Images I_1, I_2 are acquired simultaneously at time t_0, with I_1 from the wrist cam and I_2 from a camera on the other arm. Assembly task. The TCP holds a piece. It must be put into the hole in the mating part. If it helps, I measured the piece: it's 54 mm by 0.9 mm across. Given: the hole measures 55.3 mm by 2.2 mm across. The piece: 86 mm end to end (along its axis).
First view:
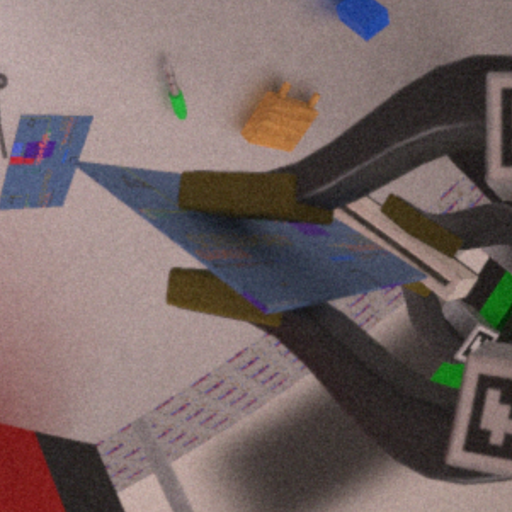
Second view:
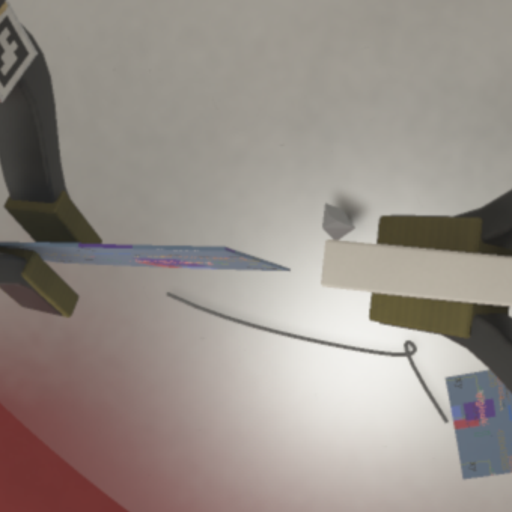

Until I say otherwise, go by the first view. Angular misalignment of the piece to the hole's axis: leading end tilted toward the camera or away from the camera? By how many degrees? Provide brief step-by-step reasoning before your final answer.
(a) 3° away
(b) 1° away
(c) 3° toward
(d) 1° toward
Leading end at (352, 229)
50 mm back along its center line: (263, 228)
If it were straight, that would be at (277, 215)
The difference has a component of 11.4 px away from the camera
At about 3.92 px/mm, that's 11.4 / 3.92 = 2.9 mm
Its rear end leans asin(2.9 / 50) = 3° that way, so its leading end points toward the camera
=> c

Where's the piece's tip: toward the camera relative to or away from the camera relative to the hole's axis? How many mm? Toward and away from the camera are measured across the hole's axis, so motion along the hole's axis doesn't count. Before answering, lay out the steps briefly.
The first view: leading end at (352, 229), hole at (380, 234)
The second view: leading end at (264, 261), hole at (343, 264)
Let g be the gap along the axis, d the offset away from the first view's camera, and s the offset downward in the first view
s ≈ 0.3 mm
In the first view it looks 8.3 mm out along the axis: 0.3 g + 0.95 d = 8.3
In the second view it looks 19.5 mm out along the axis: 0.99 g - 0.11 d + 0.05 s = 19.5
Solving: g = 20.0 mm, d = 2.4 mm
=> away, 2.4 mm

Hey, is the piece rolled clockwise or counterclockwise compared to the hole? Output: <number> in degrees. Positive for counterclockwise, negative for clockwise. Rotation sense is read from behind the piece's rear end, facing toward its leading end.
4

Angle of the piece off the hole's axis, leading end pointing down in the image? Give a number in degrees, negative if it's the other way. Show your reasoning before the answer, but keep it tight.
Leading end at (352, 229)
50 mm back along its center line: (263, 228)
If it were straight, that would be at (277, 215)
The difference has a component of 15.6 px down in the image
At about 4.52 px/mm, that's 15.6 / 4.52 = 3.5 mm
Its rear end leans asin(3.5 / 50) = 4° that way, so its leading end points up in the image
=> -4

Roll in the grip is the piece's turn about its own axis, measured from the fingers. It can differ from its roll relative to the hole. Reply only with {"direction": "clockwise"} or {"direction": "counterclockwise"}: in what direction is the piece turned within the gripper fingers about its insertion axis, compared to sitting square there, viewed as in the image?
{"direction": "clockwise"}

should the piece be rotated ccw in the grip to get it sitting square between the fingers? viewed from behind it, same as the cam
yes

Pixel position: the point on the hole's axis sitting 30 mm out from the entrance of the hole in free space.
(348, 227)

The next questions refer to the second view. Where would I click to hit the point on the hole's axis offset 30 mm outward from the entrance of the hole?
(223, 251)

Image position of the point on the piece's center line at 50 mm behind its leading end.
(96, 256)

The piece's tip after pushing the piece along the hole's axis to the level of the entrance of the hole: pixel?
(344, 270)

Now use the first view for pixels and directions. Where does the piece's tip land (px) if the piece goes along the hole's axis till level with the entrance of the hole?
(372, 233)

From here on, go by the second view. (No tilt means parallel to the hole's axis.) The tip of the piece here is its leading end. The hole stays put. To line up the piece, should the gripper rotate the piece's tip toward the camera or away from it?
Rotate the tip 2° away from the camera.

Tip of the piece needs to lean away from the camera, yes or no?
Yes
